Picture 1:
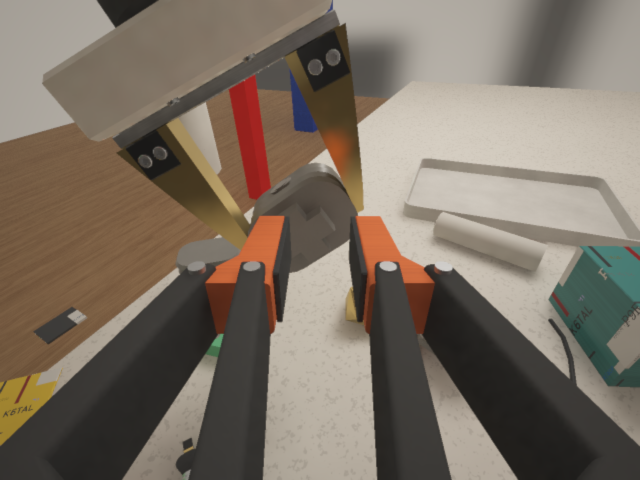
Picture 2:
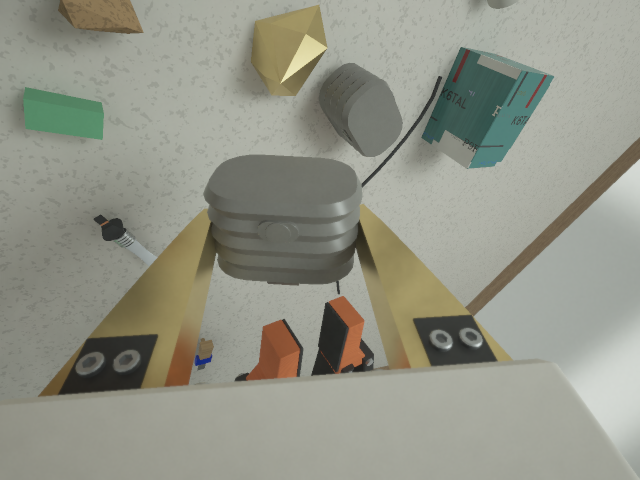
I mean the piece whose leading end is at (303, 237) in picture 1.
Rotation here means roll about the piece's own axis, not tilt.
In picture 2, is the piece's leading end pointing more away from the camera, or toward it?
away
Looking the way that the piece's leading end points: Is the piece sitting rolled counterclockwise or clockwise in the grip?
clockwise
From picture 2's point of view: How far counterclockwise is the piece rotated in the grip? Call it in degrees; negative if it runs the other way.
-9
